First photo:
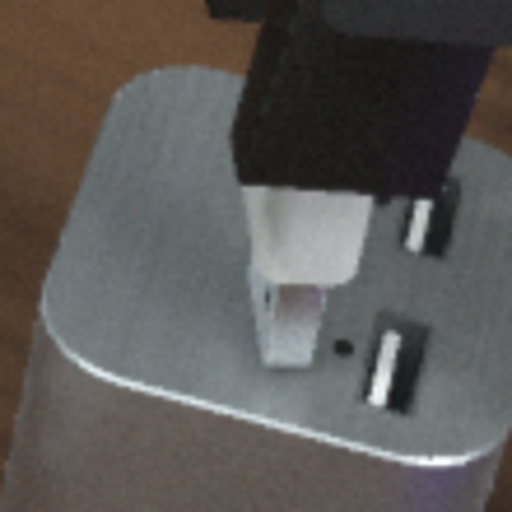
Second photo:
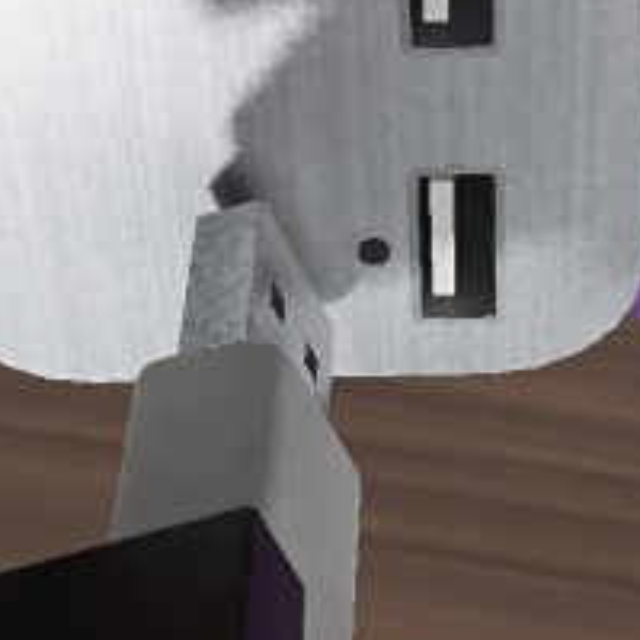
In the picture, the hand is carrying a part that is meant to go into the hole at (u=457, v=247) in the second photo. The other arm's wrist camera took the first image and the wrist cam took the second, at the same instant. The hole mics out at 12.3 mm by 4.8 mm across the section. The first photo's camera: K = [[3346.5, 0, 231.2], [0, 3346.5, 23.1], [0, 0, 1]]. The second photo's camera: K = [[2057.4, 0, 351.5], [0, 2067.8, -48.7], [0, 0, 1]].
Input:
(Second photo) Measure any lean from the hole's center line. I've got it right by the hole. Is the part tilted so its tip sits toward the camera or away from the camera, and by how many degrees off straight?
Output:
Tip toward the camera, 2°
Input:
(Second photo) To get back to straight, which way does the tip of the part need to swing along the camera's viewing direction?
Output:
Away from the camera
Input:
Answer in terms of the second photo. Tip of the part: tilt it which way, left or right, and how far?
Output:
2° to the left
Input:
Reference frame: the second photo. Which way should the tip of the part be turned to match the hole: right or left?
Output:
Left
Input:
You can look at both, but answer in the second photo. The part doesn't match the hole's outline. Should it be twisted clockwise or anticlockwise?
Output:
clockwise
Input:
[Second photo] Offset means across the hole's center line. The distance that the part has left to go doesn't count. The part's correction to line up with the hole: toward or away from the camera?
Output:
Toward
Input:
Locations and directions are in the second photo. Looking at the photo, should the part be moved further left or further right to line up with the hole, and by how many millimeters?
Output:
Further right, 11.8 mm
